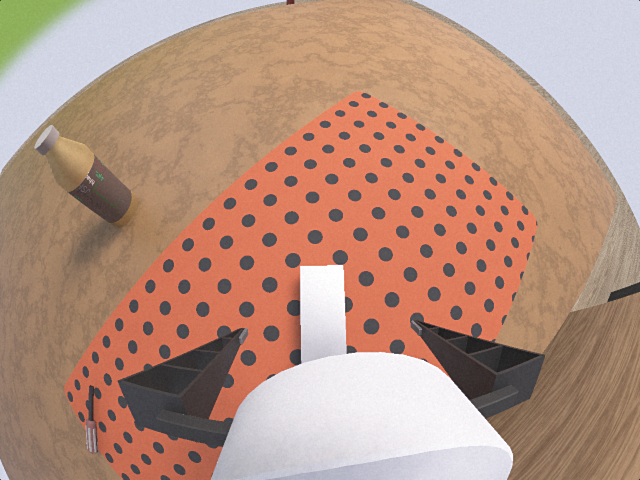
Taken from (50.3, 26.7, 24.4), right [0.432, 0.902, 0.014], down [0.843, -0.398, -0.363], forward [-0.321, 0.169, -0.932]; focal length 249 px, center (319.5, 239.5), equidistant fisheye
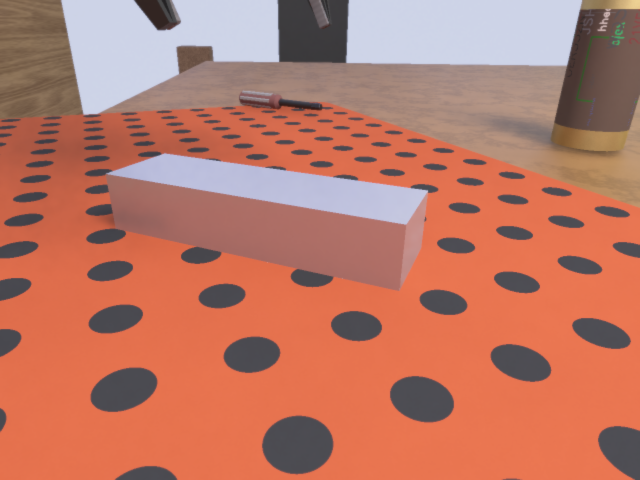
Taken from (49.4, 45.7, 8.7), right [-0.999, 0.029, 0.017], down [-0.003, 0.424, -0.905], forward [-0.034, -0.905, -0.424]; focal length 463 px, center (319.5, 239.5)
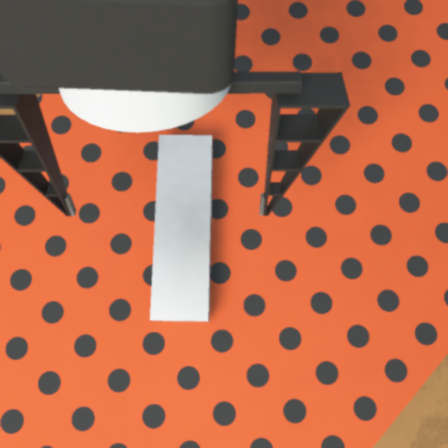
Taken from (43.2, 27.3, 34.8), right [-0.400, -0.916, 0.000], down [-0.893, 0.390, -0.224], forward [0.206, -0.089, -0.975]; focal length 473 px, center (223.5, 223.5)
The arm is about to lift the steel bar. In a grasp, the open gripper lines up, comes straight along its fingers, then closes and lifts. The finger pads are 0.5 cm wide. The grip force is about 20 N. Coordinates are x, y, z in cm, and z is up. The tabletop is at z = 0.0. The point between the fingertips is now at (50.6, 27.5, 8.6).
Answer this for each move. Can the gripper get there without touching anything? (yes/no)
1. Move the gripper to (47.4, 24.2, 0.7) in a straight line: no
